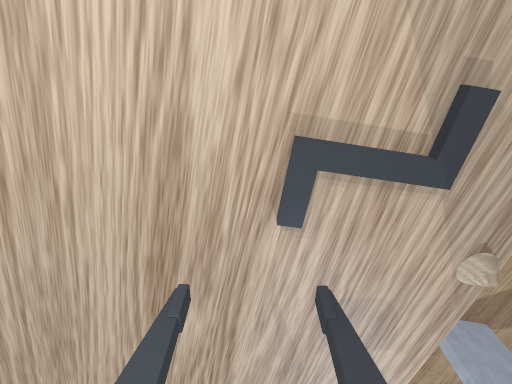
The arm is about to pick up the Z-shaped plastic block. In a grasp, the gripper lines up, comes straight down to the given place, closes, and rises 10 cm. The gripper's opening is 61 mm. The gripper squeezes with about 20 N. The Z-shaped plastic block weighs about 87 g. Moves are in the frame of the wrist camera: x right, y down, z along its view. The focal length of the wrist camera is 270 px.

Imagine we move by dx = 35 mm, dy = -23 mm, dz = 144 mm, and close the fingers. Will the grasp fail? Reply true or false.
false
